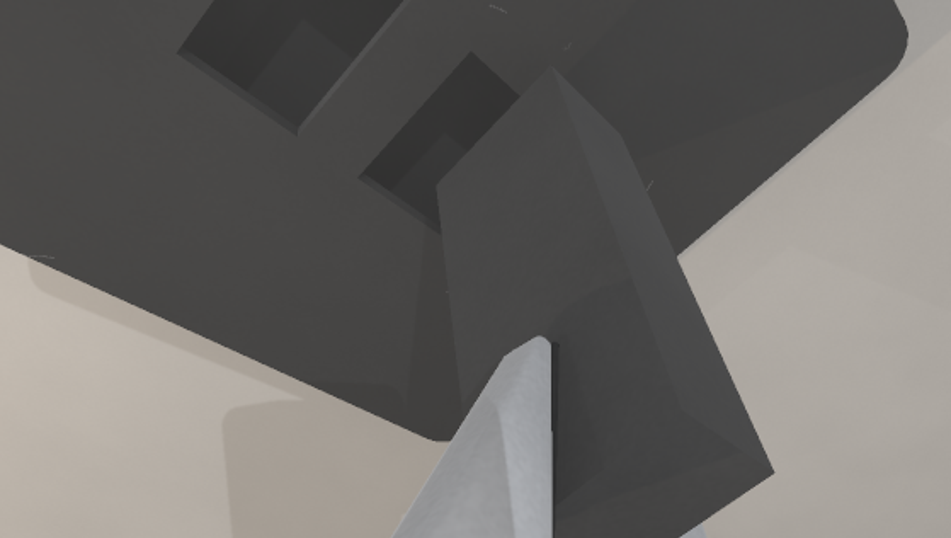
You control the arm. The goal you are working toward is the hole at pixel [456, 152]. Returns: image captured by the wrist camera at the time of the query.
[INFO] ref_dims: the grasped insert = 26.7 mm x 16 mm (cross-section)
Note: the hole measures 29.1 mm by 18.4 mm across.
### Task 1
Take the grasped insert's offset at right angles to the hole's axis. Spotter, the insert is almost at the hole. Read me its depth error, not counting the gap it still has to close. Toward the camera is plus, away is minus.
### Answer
+2 mm
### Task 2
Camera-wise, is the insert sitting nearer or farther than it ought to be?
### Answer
nearer
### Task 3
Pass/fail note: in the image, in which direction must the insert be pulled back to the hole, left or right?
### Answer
Left
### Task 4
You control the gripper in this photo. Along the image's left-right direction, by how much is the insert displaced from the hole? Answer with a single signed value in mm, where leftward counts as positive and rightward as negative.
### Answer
-11 mm
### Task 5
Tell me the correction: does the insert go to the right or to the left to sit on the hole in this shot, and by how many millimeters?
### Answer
To the left, 11 millimeters
